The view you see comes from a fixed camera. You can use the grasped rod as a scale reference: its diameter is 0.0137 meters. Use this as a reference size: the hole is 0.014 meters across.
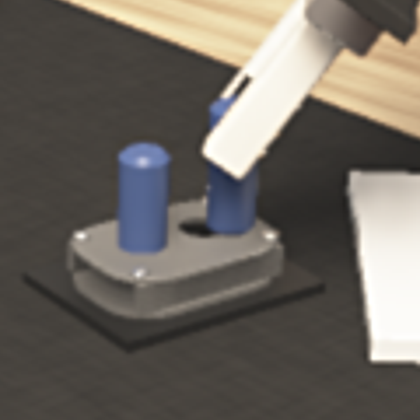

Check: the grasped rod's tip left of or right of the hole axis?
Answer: Right
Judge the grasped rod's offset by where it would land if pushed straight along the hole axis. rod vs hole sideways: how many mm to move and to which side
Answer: 7.6 mm, left
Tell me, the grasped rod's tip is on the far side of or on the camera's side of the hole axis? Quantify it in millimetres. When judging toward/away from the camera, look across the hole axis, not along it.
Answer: Hard to tell from this view: probably between 9.0 mm to the camera's side and 1.0 mm to the far side. A closer look or another angle would help.
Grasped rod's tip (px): [230, 229]
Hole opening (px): [202, 227]
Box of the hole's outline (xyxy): [178, 216, 227, 237]
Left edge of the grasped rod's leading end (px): [212, 228]
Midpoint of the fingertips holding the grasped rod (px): [229, 140]
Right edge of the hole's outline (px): [227, 228]
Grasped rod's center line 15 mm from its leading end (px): [232, 179]
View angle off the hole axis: 66°
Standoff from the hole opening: 0.2 mm
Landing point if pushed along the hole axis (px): [230, 229]
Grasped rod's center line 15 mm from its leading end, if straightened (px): [232, 179]
